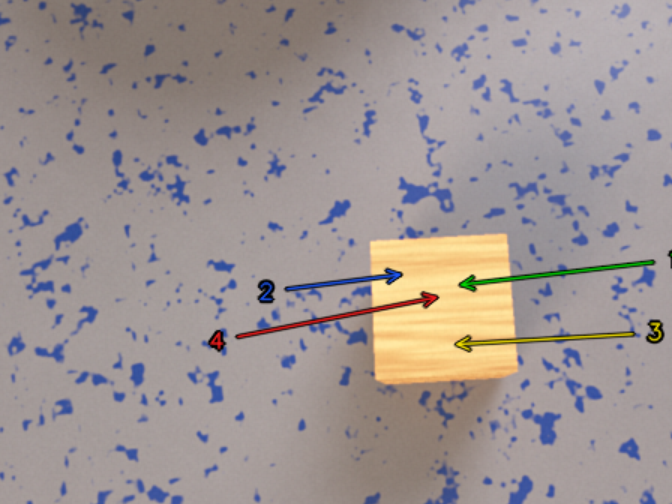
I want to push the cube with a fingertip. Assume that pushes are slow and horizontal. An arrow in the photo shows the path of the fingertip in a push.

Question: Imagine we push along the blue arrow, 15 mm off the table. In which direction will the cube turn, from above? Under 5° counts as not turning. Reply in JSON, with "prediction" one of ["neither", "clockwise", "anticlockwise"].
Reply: {"prediction": "clockwise"}
